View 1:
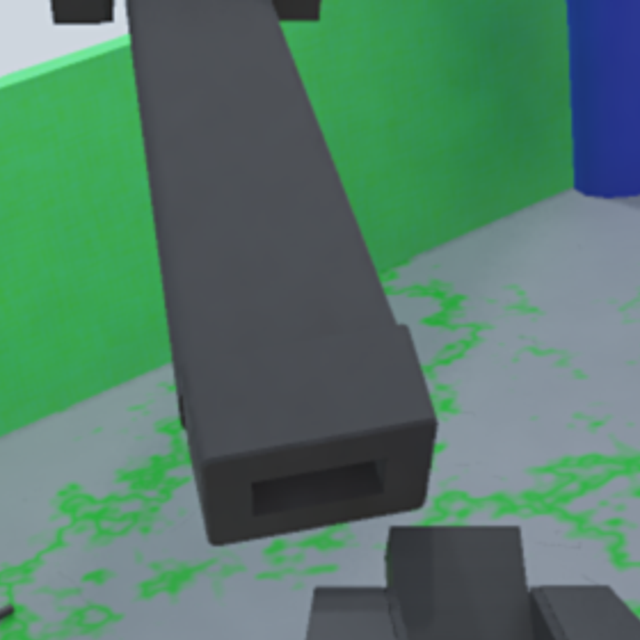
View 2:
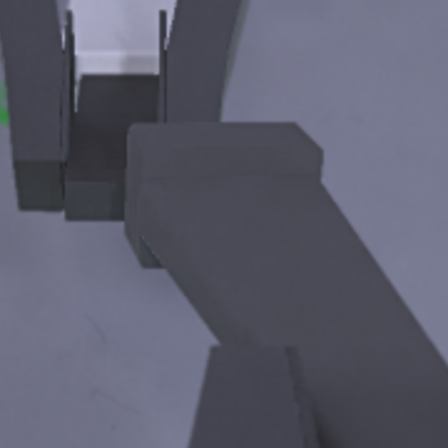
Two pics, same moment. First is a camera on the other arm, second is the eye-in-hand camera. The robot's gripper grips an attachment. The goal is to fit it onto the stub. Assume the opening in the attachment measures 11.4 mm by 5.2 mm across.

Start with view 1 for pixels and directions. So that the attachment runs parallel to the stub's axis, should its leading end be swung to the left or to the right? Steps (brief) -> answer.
Leading end at (318, 488)
50 mm back along its center line: (212, 73)
If it were straight, that would be at (302, 81)
The difference has a component of 87.2 px to the left
At about 10.03 px/mm, that's 87.2 / 10.03 = 8.7 mm
Its back end leans asin(8.7 / 50) = 10° that way, so its leading end points to the right
Answer: Left
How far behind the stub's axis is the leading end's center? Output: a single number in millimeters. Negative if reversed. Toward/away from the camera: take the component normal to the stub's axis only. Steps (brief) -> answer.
View 1: leading end at (318, 488), stub at (450, 541)
View 2: leading end at (210, 179), stub at (111, 201)
Let g be the gap along the axis, d the offset away from view 1's camera, and s the offset to the right in view 1
s ≈ -10.7 mm
In view 1 it looks 5.6 mm out along the axis: 0.84 g - 0.55 d - 0.03 s = 5.6
In view 2 it looks -3.3 mm out along the axis: 0.35 g + 0.94 d - 0.05 s = -3.3
Solving: g = 2.9 mm, d = -5.2 mm
Answer: -5.2
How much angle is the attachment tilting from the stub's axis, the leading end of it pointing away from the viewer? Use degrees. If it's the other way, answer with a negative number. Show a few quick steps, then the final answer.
Leading end at (318, 488)
50 mm back along its center line: (212, 73)
If it were straight, that would be at (302, 81)
The difference has a component of 25.3 px toward the viewer
At about 8.53 px/mm, that's 25.3 / 8.53 = 3.0 mm
Its back end leans asin(3.0 / 50) = 3° that way, so its leading end points away from the viewer
Answer: 3
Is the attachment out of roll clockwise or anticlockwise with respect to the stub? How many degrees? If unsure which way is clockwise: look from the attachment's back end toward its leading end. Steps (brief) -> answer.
Across its leading end, its midline runs from (204, 508) to (432, 467)
Matched to the stub, that would run from (204, 506) to (432, 469)
So it's rolled about 2° clockwise
Answer: Clockwise, 2°
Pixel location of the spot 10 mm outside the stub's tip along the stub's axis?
(442, 447)
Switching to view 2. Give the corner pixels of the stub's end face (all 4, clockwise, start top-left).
(64, 182), (158, 182), (158, 221), (64, 220)
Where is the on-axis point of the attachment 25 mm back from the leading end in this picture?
(264, 255)
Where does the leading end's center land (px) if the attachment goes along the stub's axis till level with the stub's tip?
(209, 171)
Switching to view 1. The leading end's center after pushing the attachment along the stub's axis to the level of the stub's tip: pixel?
(320, 517)
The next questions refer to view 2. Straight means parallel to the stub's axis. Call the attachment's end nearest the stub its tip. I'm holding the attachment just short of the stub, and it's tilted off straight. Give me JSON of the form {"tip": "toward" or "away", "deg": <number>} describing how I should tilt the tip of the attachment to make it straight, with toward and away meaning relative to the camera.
{"tip": "toward", "deg": 2}
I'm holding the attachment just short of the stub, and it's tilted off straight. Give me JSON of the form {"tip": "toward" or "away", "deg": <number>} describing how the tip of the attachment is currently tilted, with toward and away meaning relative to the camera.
{"tip": "away", "deg": 2}
